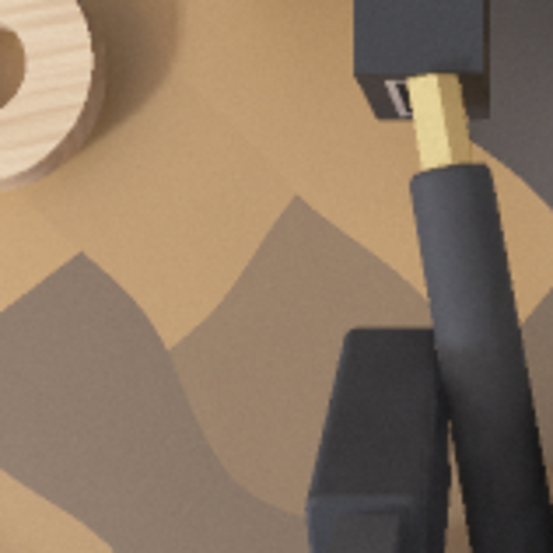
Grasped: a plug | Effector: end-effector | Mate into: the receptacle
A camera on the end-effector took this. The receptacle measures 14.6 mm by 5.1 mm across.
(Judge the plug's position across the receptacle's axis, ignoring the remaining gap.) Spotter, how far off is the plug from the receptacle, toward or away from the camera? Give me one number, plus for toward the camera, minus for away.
+5.9 mm

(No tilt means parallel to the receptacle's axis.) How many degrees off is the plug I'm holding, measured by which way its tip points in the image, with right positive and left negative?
-10°

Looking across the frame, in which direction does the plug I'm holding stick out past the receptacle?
To the right.

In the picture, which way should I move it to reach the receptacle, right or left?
left

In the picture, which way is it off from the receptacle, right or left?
right
